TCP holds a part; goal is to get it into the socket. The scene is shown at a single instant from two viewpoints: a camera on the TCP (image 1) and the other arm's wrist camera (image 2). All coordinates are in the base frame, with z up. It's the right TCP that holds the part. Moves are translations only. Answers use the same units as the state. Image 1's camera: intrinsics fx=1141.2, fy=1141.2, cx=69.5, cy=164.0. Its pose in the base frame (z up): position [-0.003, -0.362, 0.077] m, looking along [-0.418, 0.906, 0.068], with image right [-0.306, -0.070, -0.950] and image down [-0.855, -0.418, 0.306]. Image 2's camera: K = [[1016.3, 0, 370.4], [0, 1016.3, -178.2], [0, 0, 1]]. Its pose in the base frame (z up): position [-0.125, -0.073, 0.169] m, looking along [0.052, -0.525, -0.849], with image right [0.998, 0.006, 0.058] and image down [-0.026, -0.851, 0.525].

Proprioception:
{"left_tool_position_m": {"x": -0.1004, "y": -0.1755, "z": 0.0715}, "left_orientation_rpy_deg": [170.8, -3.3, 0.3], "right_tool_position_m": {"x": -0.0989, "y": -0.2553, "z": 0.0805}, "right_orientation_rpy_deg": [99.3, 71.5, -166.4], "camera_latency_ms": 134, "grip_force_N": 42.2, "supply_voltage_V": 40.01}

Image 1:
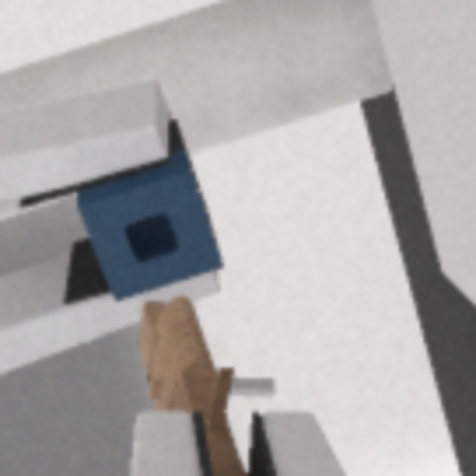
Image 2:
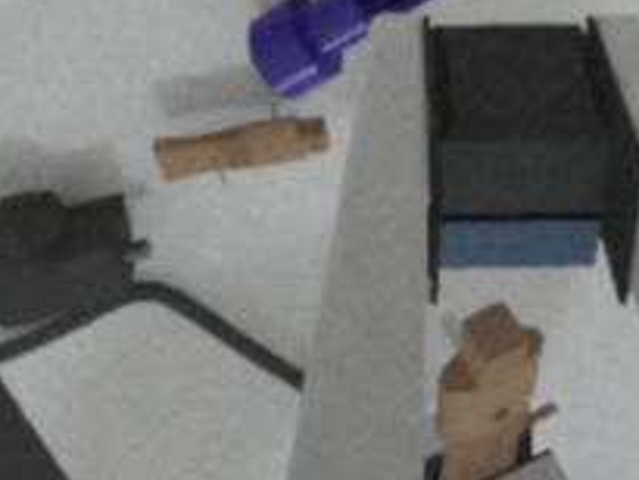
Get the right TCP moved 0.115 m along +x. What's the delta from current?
{"x": 0.1150, "y": 0.0000, "z": 0.0000}
